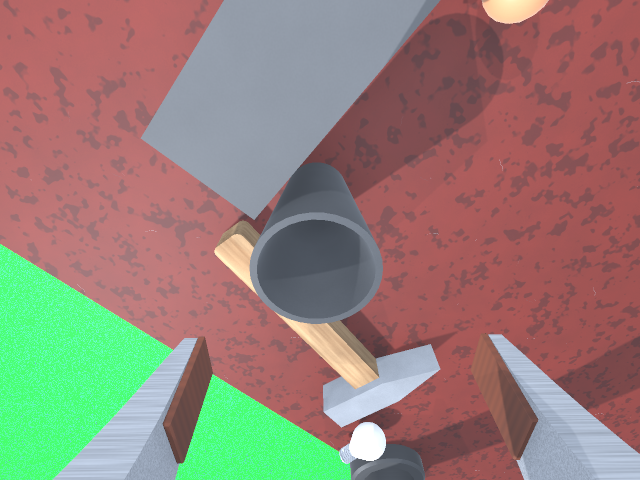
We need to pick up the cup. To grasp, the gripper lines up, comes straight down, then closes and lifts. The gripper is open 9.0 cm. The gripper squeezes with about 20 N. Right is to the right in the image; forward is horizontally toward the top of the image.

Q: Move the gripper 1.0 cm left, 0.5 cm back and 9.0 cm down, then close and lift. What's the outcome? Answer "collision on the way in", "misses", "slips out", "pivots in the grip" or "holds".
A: holds

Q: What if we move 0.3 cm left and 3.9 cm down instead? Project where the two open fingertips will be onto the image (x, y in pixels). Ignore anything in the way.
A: (228, 285) and (433, 283)

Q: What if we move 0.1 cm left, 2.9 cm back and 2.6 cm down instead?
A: (233, 356) and (436, 354)

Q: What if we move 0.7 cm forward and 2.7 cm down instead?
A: (225, 290) and (452, 287)

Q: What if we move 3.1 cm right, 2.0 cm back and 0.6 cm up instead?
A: (301, 408) and (557, 405)
